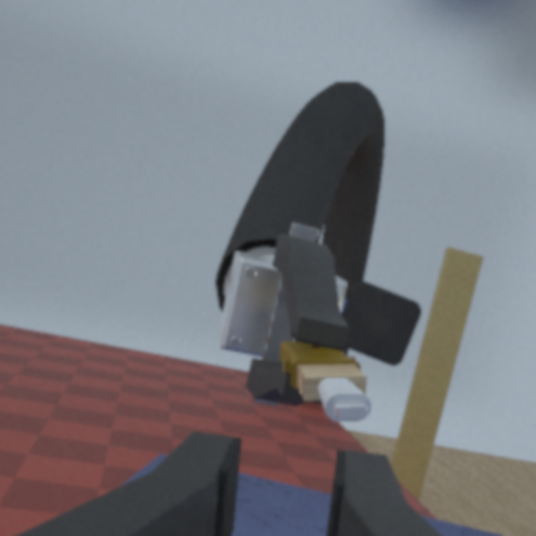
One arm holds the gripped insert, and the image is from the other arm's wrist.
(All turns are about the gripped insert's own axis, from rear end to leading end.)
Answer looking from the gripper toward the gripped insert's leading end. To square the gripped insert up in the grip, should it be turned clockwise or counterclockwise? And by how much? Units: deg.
counterclockwise, 12 deg
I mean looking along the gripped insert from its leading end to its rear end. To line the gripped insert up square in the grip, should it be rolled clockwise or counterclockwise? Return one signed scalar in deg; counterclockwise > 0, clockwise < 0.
-12
